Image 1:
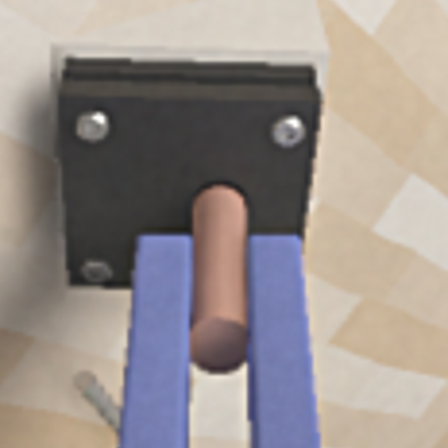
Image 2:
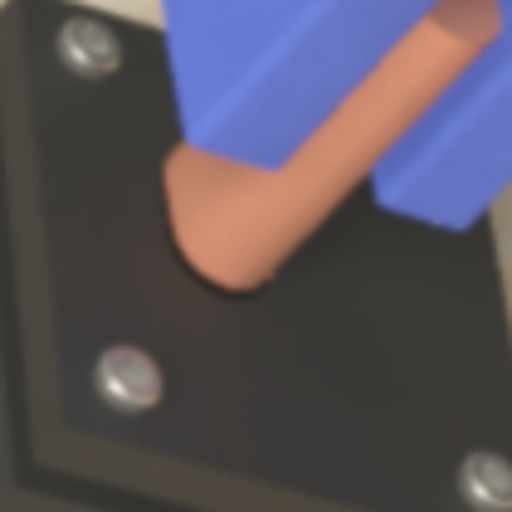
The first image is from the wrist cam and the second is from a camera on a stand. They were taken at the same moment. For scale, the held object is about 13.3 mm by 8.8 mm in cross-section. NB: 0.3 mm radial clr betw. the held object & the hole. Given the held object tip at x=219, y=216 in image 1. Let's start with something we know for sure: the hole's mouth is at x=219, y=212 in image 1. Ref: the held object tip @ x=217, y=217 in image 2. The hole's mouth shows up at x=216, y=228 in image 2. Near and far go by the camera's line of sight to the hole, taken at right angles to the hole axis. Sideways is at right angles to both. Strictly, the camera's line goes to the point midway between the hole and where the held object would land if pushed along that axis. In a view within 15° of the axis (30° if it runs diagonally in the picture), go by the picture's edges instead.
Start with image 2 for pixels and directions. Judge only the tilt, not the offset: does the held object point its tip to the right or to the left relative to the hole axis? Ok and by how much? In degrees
Left, 2°

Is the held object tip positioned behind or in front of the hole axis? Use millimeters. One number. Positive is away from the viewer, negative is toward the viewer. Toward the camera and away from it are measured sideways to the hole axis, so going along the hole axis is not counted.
1
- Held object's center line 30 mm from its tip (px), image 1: x=218, y=342
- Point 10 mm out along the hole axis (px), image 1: x=221, y=250
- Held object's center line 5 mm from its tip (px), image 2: x=253, y=179
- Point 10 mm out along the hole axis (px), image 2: x=284, y=149
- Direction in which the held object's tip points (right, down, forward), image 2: [-0.58, 0.67, 0.47]
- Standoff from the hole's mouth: 0 mm
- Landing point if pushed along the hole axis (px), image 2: x=214, y=220
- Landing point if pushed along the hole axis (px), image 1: x=219, y=215

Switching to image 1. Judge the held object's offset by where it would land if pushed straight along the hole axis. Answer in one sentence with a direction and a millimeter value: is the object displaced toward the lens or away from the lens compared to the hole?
It is displaced 1 mm away from the lens.

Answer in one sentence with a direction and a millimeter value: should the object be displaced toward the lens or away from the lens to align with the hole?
It should be displaced 1 mm toward the lens.
